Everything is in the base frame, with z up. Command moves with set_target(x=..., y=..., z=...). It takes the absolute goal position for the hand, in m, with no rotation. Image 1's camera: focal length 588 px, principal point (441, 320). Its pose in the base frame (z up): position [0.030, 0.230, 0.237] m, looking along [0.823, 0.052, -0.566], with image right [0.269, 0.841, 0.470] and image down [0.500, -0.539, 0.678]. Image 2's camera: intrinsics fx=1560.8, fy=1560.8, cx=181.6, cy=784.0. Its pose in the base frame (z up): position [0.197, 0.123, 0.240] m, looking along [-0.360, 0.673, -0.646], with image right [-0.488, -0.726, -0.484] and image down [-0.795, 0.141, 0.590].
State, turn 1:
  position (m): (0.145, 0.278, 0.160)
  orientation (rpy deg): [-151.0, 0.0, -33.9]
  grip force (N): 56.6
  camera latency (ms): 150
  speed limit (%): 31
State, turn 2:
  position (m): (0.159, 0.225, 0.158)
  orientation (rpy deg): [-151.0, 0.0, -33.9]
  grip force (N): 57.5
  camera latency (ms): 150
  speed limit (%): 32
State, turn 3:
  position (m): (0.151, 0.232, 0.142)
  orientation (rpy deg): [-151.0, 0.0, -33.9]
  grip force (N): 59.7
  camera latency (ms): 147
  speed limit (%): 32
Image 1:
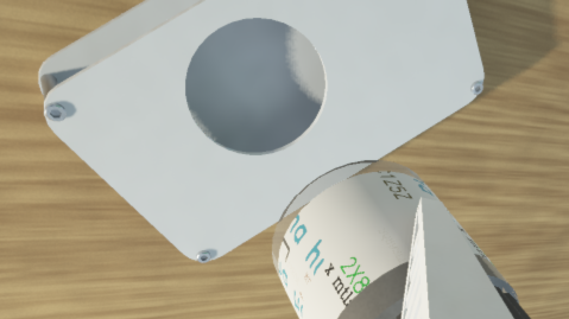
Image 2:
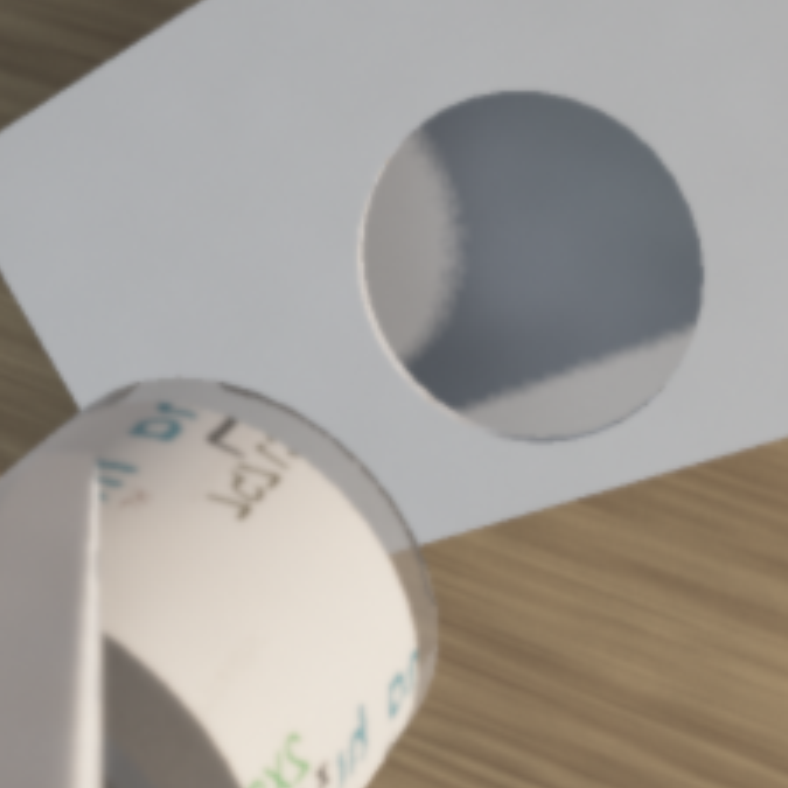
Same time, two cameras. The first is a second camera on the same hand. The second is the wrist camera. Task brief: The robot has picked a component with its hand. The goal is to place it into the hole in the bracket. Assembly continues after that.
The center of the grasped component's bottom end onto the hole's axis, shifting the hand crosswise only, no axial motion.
set_target(x=0.150, y=0.231, z=0.142)

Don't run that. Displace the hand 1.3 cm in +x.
set_target(x=0.164, y=0.232, z=0.142)
